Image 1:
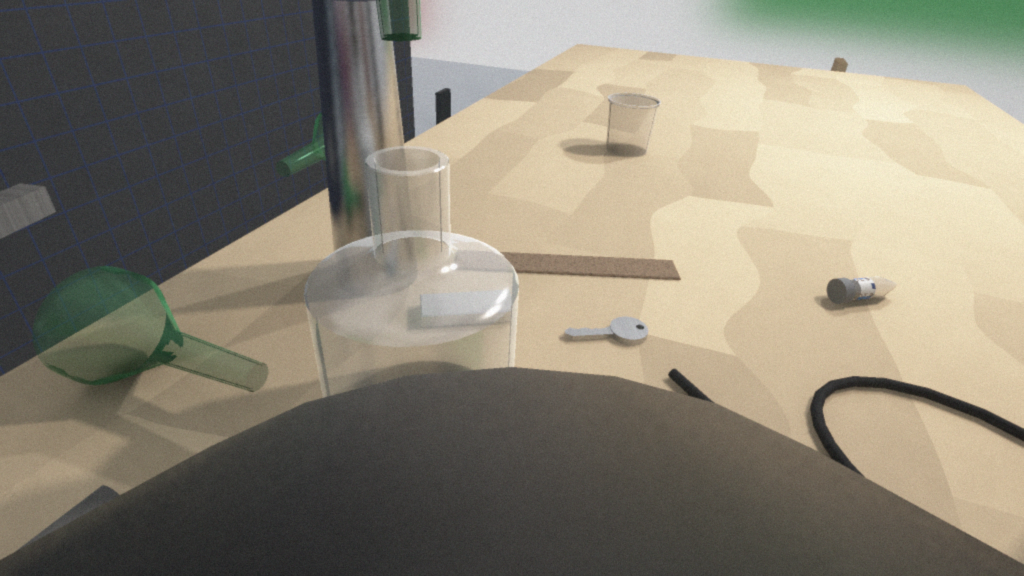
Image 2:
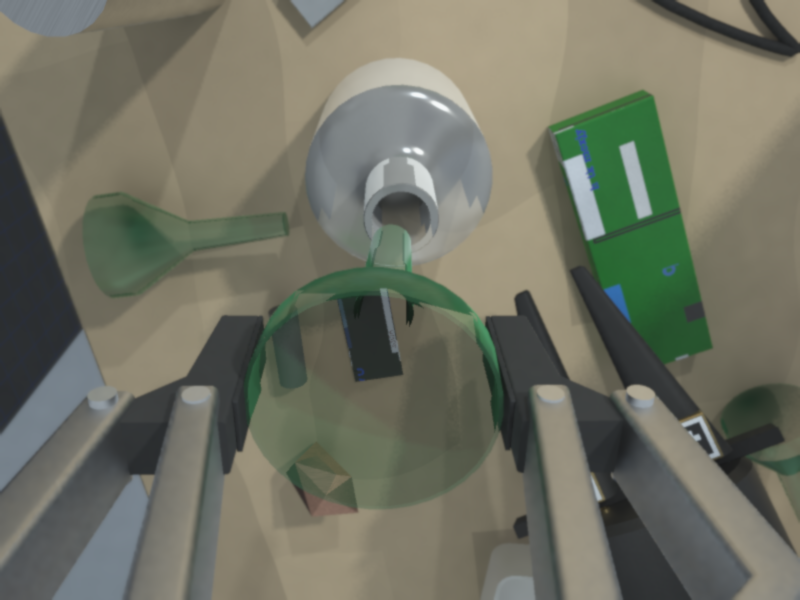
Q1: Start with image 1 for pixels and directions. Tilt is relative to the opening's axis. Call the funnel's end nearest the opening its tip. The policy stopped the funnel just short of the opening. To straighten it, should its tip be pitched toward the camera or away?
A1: Its tip should be pitched away from the camera.
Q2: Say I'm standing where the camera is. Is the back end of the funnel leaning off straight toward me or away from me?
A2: Away
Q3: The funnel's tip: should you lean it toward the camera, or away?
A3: away
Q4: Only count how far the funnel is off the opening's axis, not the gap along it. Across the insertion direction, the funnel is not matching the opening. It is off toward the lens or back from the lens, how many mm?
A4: Back from the lens, 6 mm.
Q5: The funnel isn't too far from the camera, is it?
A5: Yes, it is.
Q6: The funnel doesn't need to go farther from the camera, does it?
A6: No, it doesn't.
